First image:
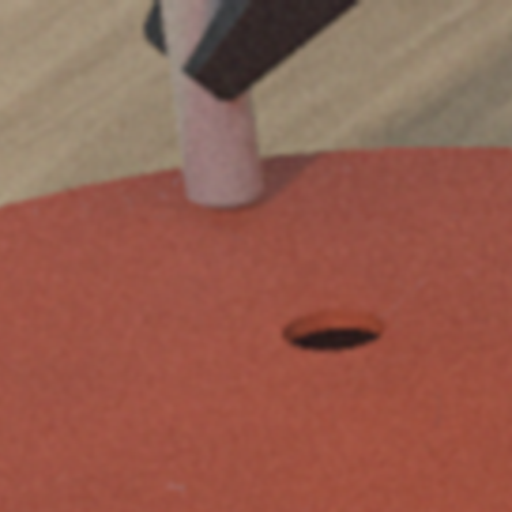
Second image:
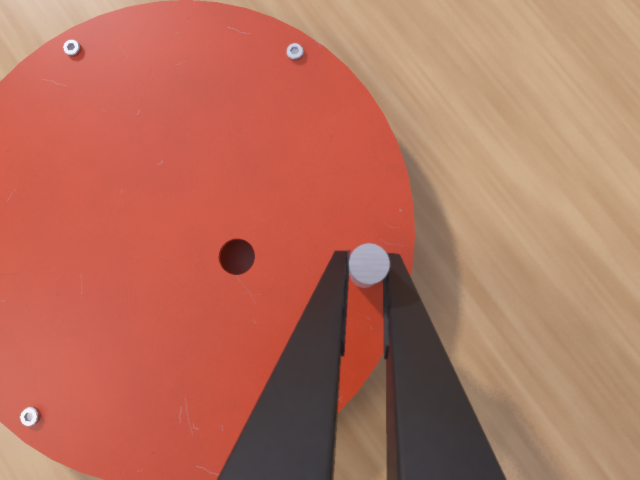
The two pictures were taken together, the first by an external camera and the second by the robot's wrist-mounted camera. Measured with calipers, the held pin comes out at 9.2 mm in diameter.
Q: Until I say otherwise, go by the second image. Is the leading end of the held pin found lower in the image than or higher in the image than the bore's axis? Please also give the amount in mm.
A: 5.3 mm lower
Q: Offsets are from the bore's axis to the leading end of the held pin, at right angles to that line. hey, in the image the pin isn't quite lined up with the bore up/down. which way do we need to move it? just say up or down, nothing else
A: up
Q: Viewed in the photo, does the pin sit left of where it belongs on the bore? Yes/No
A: No
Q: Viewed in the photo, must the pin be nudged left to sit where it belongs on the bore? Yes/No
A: Yes
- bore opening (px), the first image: [334, 330]
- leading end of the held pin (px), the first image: [225, 190]
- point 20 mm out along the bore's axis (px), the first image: [315, 163]
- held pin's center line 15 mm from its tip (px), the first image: [210, 72]
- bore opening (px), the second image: [236, 256]
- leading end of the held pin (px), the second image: [364, 272]
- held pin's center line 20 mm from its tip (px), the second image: [366, 269]
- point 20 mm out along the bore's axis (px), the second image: [220, 250]
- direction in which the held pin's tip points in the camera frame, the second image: [0.05, 0.13, 0.99]
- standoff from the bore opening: 1.9 mm
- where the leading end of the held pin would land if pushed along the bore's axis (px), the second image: [364, 273]
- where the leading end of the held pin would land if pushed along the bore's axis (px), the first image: [227, 205]
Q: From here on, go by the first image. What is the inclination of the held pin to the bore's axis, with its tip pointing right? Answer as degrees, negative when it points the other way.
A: 0
